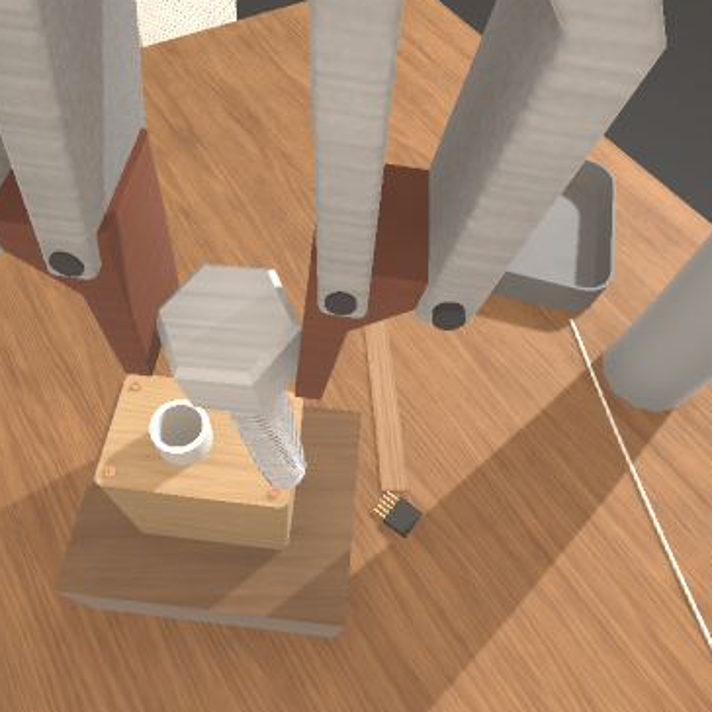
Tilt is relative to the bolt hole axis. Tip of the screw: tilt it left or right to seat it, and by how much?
Left by 7°
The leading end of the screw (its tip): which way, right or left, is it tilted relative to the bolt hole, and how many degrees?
Right, 7°
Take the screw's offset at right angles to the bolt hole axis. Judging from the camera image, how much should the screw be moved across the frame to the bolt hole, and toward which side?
32 mm toward the left
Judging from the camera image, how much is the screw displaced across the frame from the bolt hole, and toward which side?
32 mm toward the right
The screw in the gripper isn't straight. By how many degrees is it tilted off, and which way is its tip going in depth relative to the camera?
2°, tip away from the camera
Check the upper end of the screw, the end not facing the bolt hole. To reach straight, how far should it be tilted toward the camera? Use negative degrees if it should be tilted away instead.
-2°
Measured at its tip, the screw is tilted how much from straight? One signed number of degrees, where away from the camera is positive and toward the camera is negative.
+2°
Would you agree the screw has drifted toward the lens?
Yes
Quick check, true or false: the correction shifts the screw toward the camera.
False
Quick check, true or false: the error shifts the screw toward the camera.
True
